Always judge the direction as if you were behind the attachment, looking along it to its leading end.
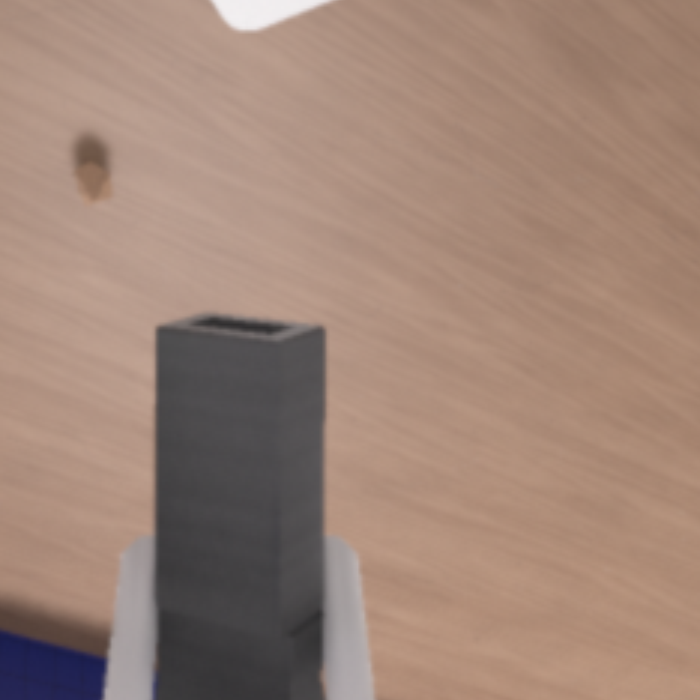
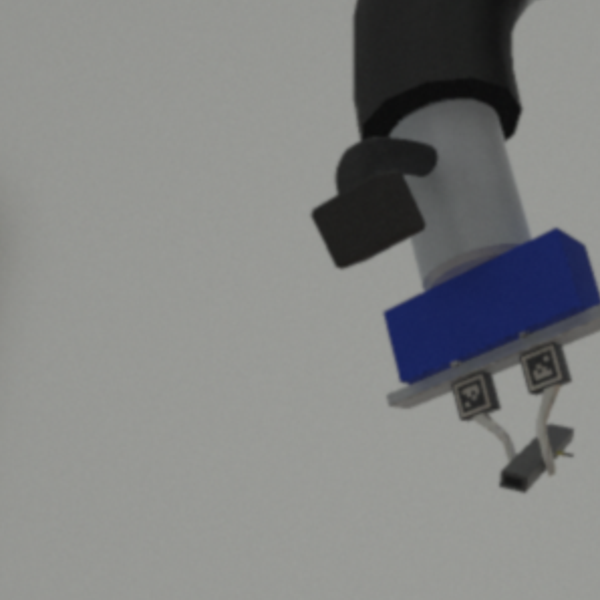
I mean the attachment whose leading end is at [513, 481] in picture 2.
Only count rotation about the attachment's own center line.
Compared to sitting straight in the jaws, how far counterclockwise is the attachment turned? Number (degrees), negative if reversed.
32

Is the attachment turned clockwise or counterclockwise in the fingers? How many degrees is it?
Counterclockwise, 32 degrees
